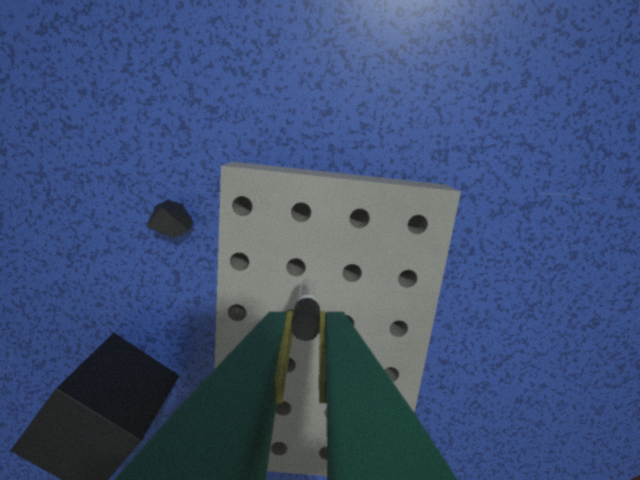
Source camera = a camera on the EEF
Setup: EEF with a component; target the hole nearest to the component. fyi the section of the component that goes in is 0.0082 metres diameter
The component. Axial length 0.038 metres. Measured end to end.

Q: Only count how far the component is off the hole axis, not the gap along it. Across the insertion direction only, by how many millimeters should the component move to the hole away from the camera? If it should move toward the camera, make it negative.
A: -1.5 mm

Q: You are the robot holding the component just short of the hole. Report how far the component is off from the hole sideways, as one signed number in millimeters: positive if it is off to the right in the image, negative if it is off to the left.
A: +7.4 mm

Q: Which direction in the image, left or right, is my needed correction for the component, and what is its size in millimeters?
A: Left, 7.4 mm

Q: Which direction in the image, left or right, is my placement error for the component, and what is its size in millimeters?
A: Right, 7.4 mm
